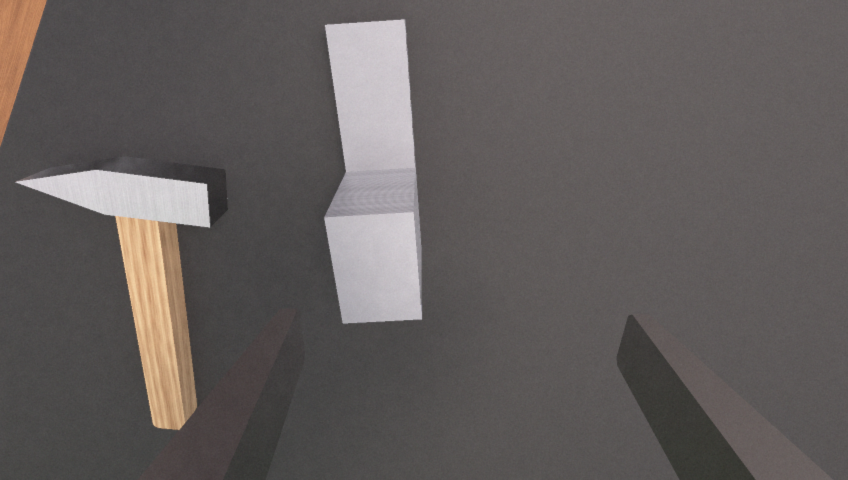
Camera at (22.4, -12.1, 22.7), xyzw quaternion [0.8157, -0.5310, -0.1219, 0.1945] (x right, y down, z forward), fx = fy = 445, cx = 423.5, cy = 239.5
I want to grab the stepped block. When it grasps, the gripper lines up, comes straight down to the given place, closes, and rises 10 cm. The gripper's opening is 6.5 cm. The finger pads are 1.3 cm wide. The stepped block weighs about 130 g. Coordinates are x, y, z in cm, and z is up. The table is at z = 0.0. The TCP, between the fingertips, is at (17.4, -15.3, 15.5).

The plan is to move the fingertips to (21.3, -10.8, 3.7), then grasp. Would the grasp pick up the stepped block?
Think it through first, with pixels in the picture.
Open fingertips: (291, 26) and (460, 31)
Their height above the table: 3.7 cm
Way in: clear.
Between the pads: nothing. They close 2.6 cm short of it.
Answer: No
